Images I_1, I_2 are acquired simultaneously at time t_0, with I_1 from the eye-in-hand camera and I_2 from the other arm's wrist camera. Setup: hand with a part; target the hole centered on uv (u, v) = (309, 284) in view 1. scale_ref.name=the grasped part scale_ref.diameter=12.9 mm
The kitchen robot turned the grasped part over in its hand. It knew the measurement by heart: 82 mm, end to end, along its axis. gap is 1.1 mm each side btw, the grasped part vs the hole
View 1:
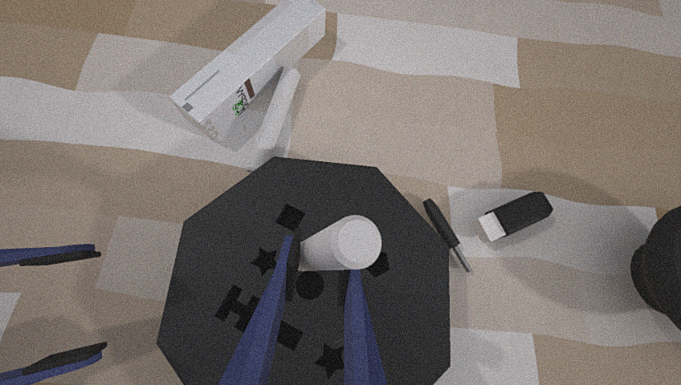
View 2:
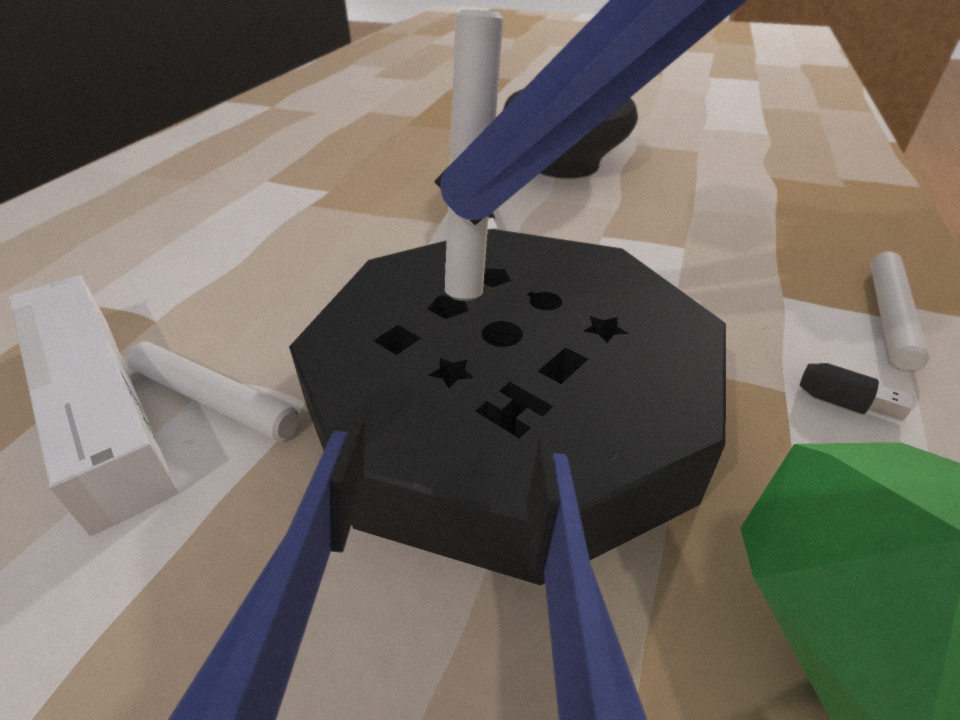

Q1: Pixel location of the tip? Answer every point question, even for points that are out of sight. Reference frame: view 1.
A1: (301, 257)
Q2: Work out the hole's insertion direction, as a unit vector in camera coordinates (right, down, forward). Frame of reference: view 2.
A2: [0.01, 0.76, 0.66]
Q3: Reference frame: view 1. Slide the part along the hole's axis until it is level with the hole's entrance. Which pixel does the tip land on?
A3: (303, 259)
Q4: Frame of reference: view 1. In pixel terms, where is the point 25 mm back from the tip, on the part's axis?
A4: (311, 254)
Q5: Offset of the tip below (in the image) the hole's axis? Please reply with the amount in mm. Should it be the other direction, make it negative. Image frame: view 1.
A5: -13
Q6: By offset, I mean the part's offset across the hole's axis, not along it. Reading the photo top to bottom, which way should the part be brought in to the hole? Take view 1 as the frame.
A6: Toward the bottom
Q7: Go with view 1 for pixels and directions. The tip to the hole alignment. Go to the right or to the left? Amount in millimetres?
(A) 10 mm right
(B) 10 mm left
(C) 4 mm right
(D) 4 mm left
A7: C
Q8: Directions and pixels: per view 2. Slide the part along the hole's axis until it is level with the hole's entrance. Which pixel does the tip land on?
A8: (464, 334)
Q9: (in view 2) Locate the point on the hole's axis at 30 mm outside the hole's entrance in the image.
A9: (503, 260)
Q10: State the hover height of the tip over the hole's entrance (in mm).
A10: 17 mm
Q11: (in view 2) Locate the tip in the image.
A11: (463, 294)
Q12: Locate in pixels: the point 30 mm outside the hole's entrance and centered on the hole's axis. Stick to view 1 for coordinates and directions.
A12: (308, 285)
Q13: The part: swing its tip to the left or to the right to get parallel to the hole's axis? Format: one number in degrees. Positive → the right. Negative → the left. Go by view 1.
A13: 12
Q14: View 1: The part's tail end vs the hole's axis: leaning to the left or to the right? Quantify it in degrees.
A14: right, 12°
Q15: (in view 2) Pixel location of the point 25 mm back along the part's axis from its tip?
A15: (467, 221)
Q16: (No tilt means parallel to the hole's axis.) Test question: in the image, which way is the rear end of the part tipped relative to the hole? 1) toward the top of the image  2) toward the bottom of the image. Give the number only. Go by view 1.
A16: 2
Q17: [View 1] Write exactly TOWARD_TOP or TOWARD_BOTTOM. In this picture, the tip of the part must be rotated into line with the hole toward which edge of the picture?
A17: TOWARD_BOTTOM
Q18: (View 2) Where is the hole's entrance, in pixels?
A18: (502, 333)
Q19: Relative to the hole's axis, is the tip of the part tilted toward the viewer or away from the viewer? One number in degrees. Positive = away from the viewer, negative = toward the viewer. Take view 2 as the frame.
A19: -11
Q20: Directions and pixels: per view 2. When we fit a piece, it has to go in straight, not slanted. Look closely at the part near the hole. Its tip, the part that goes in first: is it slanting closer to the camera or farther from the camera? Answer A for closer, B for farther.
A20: A
